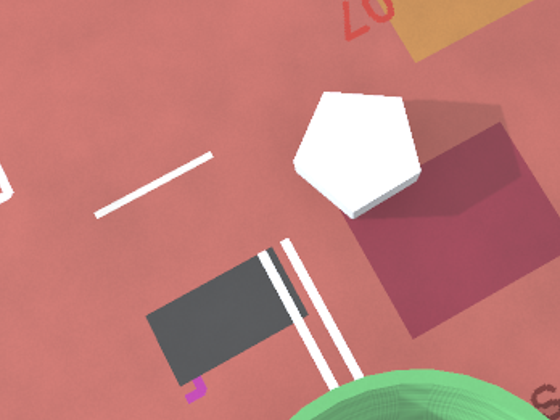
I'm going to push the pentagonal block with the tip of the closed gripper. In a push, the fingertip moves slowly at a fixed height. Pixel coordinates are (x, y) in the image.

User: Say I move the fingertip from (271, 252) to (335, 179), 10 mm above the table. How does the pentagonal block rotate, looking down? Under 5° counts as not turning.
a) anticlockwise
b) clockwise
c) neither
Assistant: c
